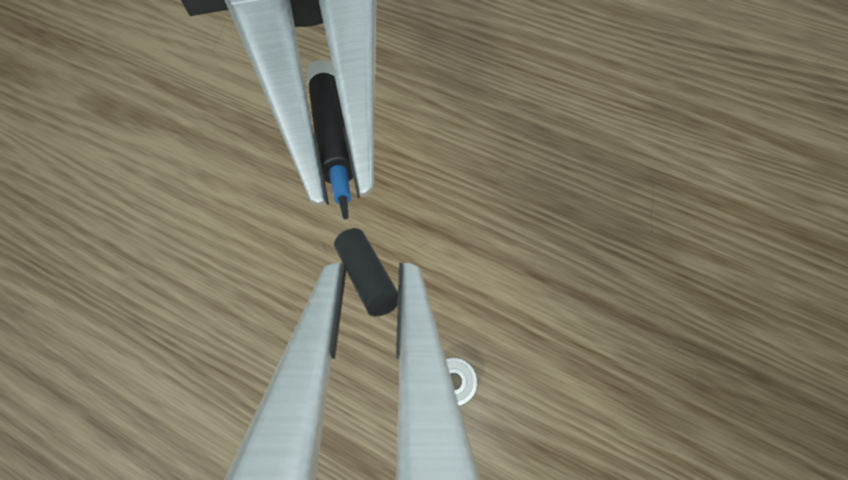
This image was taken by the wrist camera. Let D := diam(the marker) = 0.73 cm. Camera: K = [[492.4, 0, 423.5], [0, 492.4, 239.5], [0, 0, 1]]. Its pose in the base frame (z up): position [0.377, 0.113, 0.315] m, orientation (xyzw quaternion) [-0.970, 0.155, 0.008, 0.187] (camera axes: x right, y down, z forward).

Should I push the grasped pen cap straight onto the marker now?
Not yet. Tilt the grasped pen cap's back end 14° to the left and 4° away from the viewer, pivoting on its leading end. Move the grasped pen cap 13.8 mm away from the viewer. Then slide it straight on.

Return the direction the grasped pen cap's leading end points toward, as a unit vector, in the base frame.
[-0.20, 0.93, -0.30]

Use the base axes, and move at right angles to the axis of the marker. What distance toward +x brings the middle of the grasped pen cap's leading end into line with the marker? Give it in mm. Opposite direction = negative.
-2.3

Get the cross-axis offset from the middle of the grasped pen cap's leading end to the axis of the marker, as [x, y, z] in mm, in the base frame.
[-2.3, -3.8, -13.0]

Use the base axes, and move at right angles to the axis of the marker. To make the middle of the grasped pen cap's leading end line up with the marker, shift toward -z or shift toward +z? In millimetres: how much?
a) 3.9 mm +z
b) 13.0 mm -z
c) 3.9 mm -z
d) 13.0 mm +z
b
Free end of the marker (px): [345, 217]
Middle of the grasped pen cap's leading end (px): [349, 240]
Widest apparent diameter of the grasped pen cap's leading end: 33 px
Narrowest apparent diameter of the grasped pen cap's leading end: 22 px
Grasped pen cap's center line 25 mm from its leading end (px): [379, 296]
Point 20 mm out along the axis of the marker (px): [352, 259]
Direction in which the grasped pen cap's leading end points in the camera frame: [-0.45, -0.65, 0.61]
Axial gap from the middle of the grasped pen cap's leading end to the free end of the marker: 22.6 mm
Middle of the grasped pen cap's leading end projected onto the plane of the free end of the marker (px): [341, 191]
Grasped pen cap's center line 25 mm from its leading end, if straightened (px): [360, 305]
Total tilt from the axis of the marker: 14°
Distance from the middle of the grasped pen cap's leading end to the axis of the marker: 13.8 mm
